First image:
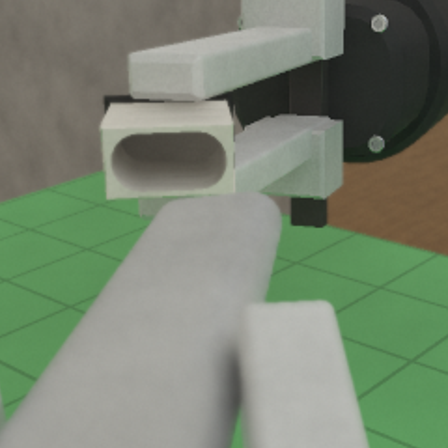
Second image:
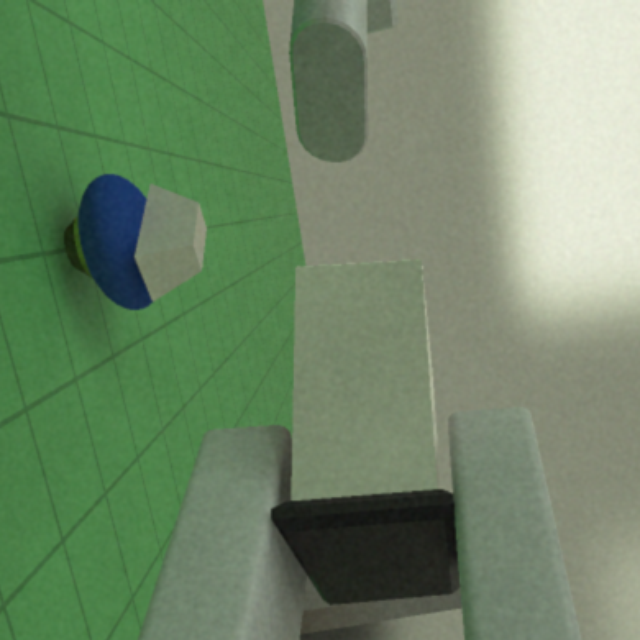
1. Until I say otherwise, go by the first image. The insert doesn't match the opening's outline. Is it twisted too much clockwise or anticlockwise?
anticlockwise

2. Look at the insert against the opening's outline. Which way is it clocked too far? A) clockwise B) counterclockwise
B

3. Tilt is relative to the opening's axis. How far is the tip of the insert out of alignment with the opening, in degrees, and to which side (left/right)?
10 degrees, right

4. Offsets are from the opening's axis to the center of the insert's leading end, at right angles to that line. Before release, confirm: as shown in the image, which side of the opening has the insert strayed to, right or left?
Right

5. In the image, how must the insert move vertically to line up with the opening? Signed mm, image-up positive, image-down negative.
+4 mm

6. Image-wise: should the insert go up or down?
Up

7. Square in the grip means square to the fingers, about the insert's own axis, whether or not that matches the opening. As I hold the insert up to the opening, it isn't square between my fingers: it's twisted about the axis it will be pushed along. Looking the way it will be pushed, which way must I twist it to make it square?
Clockwise

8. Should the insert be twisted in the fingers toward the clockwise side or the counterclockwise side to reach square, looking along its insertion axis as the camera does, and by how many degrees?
the clockwise side, 6 degrees

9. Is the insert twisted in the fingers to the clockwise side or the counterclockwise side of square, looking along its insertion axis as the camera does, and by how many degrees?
the counterclockwise side, 6 degrees
